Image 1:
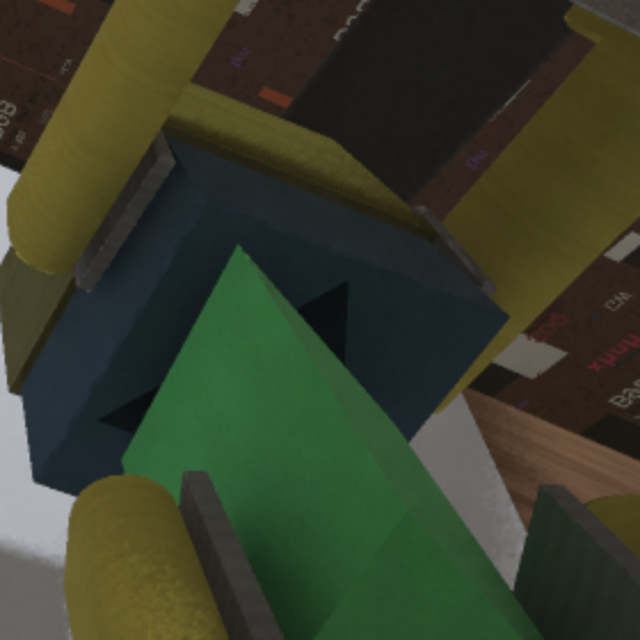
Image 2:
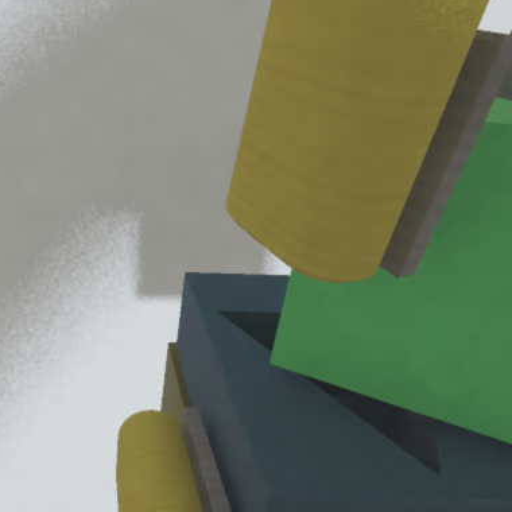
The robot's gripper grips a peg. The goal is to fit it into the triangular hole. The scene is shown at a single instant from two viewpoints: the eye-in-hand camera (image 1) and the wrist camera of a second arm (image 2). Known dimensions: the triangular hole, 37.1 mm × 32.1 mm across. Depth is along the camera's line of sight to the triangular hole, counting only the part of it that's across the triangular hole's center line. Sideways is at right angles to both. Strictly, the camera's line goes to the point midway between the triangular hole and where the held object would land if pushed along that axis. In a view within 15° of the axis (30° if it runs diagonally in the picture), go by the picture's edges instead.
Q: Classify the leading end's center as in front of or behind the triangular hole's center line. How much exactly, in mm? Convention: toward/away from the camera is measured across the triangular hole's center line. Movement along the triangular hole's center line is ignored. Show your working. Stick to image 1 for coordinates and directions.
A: Image 1: leading end at (250, 381), triangular hole at (259, 406)
Image 2: leading end at (401, 363), triangular hole at (348, 354)
Let g be the gap along the axis, d the offset away from image 1's camera, and s the offset to the right in image 1
s ≈ 0.5 mm
In image 1 it looks -3.0 mm out along the axis: 0.71 g + 0.7 d = -3.0
In image 2 it looks 6.7 mm across the axis (right is positive): -1.0 d - 0.06 s = 6.7
Solving: g = 2.4 mm, d = -6.7 mm
=> In front, 6.7 mm
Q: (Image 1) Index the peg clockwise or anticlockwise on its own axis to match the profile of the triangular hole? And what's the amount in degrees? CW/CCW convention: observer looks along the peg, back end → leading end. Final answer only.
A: Clockwise, 34°
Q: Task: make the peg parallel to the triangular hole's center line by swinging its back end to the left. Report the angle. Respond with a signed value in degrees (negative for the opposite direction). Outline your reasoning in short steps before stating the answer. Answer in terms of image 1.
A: Leading end at (250, 381)
30 mm back along its center line: (362, 602)
If it were straight, that would be at (367, 604)
The difference has a component of 3.8 px to the left
At about 11.23 px/mm, that's 3.8 / 11.23 = 0.3 mm
Its back end leans asin(0.3 / 30) = 1° that way, so its leading end points to the right
=> -1
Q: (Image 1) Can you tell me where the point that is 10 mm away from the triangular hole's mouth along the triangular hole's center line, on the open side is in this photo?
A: (289, 465)
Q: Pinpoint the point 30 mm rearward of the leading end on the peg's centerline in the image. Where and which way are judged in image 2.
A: (468, 173)
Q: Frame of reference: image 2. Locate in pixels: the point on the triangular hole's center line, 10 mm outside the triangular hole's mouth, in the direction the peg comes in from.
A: (363, 301)
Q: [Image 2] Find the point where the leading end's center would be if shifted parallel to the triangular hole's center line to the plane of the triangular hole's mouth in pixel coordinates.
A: (396, 375)
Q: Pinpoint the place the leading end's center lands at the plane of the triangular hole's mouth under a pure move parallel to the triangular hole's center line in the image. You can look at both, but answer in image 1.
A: (243, 368)
